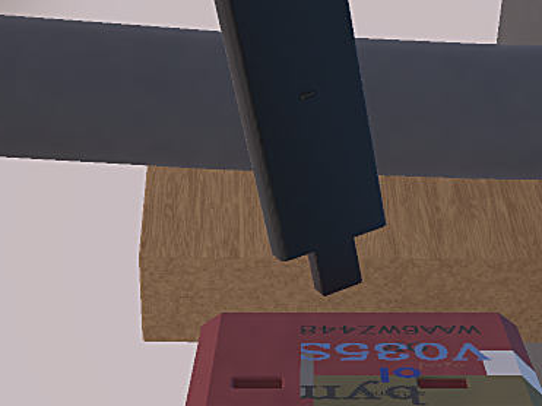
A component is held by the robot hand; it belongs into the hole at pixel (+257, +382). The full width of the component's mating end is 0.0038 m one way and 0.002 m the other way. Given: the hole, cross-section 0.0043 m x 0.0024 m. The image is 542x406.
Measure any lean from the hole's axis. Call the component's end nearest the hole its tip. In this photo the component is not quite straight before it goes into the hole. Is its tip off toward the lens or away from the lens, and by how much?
Away from the lens, 7°

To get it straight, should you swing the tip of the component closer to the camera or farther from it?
closer

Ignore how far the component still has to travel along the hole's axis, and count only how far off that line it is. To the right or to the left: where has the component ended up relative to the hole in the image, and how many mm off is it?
To the right, 7.0 mm

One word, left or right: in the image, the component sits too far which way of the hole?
right

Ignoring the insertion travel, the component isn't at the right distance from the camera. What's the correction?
Bring it closer to the camera.

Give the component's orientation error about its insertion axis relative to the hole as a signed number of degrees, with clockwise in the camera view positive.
-23°

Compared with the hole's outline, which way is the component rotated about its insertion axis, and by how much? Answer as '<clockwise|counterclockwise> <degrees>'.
counterclockwise 23

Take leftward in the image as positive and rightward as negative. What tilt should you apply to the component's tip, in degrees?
11°
